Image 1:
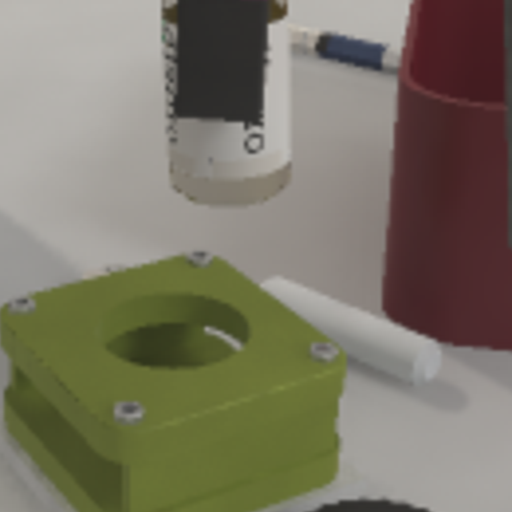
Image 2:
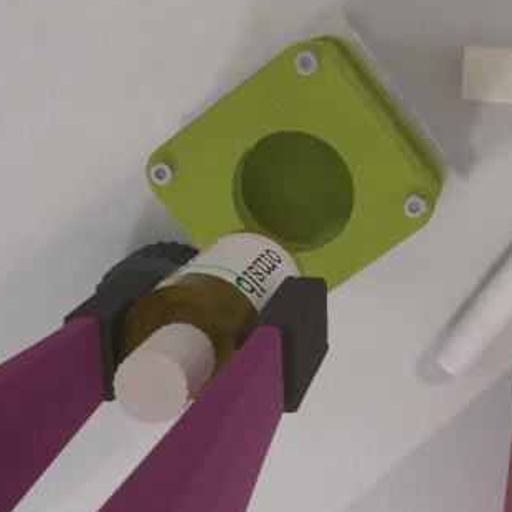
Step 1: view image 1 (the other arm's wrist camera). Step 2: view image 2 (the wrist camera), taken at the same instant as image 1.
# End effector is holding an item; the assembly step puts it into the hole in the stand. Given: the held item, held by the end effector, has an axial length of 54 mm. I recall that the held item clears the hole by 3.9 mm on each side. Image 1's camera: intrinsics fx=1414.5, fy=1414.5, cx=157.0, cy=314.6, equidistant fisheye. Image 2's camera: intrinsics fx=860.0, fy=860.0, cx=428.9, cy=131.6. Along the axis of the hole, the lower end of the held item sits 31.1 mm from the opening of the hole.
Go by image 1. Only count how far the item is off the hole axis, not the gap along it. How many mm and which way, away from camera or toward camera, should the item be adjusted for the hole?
1 mm away from the camera.
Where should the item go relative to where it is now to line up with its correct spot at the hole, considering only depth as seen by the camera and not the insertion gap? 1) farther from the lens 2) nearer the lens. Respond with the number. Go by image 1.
1
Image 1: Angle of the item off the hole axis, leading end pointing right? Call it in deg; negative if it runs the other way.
3
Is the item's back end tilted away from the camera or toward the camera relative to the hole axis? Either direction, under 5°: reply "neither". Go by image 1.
neither
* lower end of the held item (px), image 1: [230, 187]
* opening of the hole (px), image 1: [173, 329]
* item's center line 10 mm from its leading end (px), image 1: [228, 137]
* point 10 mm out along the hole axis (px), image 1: [173, 284]
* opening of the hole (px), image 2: [292, 192]
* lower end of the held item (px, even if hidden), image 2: [255, 278]
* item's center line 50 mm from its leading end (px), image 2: [162, 375]
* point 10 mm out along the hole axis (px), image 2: [281, 203]
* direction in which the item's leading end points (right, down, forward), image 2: [0.08, -0.13, 0.99]
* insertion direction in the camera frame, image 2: [0.10, -0.18, 0.98]
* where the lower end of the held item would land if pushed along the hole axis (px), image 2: [294, 234]
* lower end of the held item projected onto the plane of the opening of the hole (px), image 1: [226, 332]
